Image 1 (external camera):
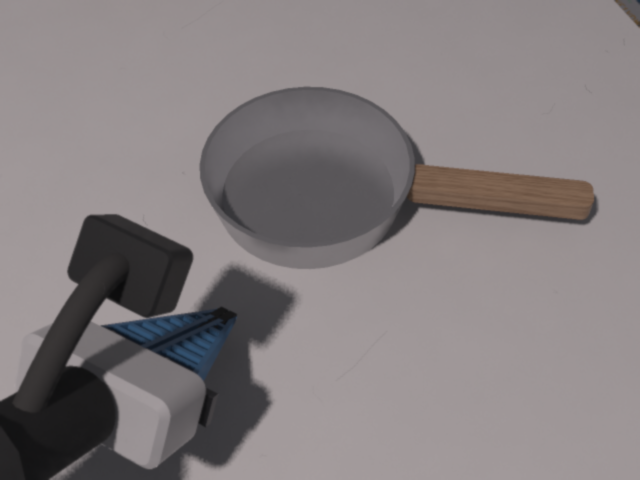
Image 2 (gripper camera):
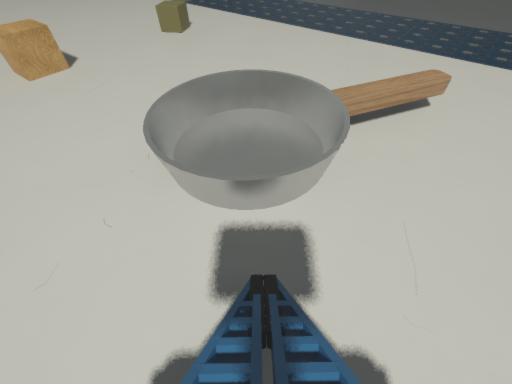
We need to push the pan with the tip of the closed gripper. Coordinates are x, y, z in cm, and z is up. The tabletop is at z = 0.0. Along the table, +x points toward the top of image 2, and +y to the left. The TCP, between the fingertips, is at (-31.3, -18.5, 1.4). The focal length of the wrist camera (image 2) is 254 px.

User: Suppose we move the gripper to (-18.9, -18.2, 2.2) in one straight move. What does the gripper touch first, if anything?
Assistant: The pan

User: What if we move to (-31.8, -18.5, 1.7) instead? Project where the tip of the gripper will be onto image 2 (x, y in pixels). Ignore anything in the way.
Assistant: (263, 288)

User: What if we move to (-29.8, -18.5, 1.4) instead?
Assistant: (262, 252)

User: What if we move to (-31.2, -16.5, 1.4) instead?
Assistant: (221, 278)

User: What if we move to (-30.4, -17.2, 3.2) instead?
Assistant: (233, 243)
